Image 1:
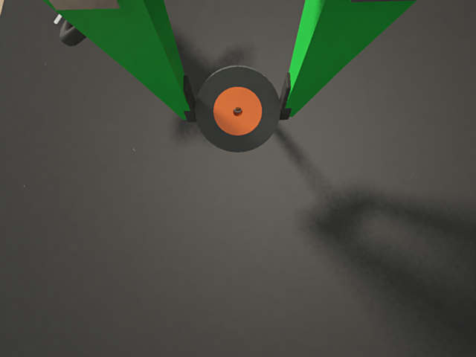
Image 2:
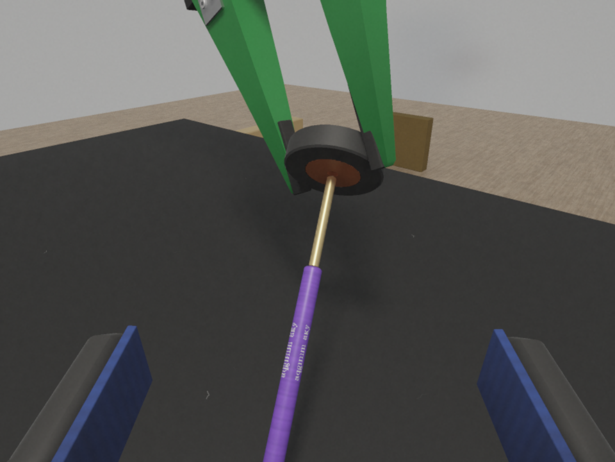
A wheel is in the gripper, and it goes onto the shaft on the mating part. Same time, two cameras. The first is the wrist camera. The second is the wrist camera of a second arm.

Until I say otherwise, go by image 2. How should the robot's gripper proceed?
It's lined up and straight, so guide it straight on.
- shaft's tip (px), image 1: (237, 107)
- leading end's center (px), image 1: (237, 108)
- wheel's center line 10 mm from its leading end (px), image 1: (237, 111)
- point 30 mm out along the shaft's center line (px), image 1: (237, 119)
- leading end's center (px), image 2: (332, 173)
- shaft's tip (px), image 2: (332, 177)
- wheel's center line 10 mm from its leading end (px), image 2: (336, 154)
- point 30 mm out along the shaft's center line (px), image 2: (343, 120)
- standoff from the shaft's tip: 2 mm
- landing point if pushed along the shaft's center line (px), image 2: (332, 177)
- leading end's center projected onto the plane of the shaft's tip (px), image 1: (237, 107)
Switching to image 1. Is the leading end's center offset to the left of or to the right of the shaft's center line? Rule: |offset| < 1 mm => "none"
none
